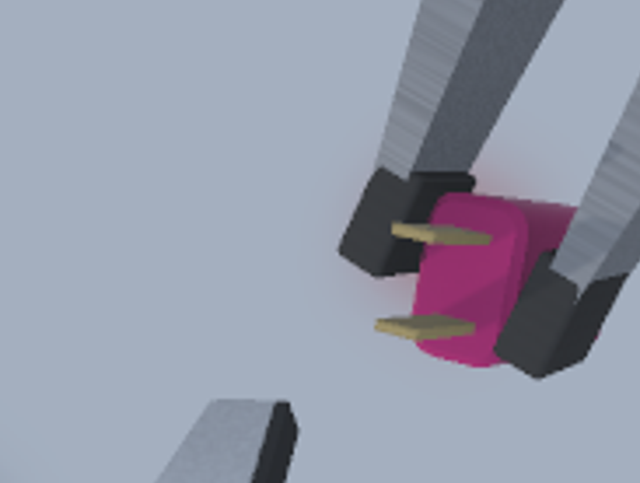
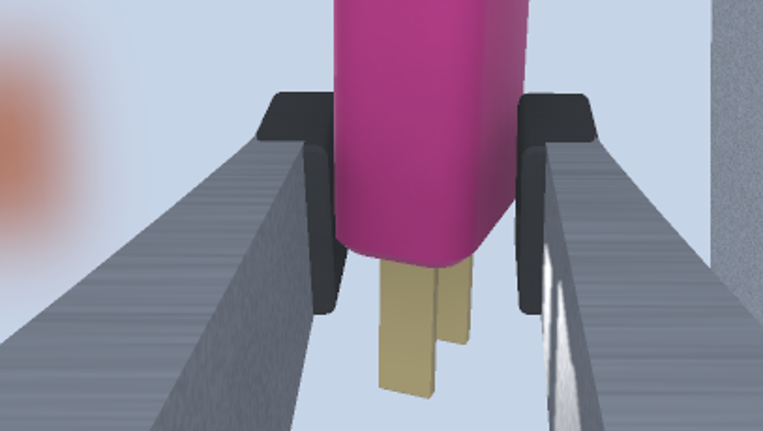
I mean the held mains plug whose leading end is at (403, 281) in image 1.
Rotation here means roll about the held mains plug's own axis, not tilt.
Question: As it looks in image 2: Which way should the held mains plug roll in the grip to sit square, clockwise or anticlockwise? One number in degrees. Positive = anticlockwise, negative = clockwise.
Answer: 18
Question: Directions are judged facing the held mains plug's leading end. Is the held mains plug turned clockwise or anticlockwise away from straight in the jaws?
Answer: Anticlockwise
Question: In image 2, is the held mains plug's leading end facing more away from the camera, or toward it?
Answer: Away
